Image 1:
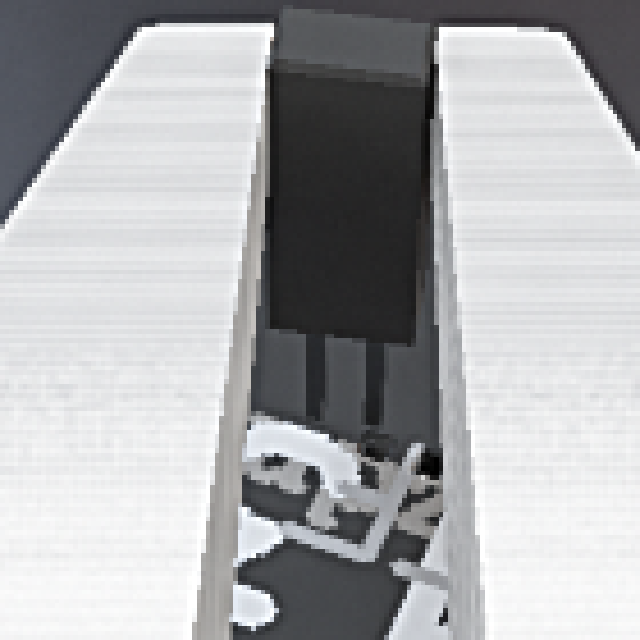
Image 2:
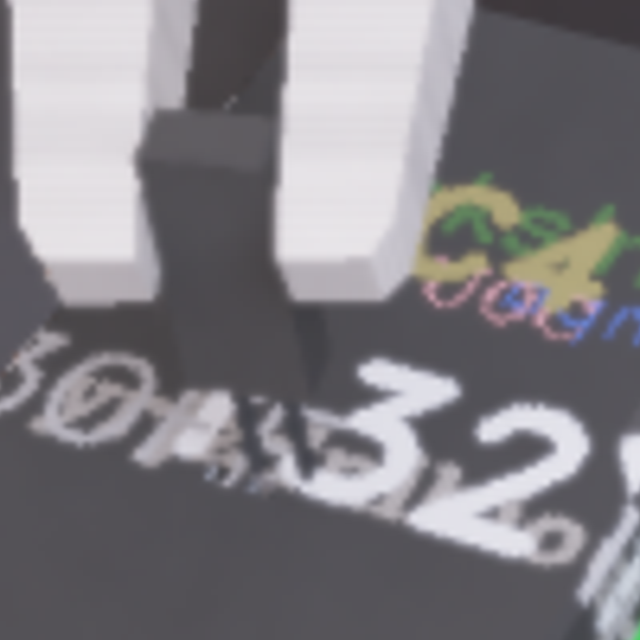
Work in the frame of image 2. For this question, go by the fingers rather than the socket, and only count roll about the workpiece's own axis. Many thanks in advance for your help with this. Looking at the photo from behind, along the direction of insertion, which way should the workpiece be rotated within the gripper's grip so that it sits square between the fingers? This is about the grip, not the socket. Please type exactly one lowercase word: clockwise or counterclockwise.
counterclockwise
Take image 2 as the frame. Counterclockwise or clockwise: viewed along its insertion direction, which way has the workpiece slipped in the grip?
It has slipped clockwise in the grip.
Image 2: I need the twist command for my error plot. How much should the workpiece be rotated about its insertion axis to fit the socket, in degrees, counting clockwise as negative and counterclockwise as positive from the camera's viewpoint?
-13°
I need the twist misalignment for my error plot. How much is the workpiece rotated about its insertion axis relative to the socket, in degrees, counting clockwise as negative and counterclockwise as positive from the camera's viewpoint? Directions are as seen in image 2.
13°
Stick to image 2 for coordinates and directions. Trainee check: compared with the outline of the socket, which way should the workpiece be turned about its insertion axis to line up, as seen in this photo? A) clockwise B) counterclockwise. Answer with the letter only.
A
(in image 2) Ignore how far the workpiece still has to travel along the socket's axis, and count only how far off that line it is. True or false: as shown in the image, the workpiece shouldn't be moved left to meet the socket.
False
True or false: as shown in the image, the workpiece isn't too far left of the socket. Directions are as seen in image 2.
True
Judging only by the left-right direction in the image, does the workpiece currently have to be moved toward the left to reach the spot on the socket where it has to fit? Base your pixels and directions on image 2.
Yes
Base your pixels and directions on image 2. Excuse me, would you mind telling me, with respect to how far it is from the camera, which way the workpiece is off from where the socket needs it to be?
Too near the camera
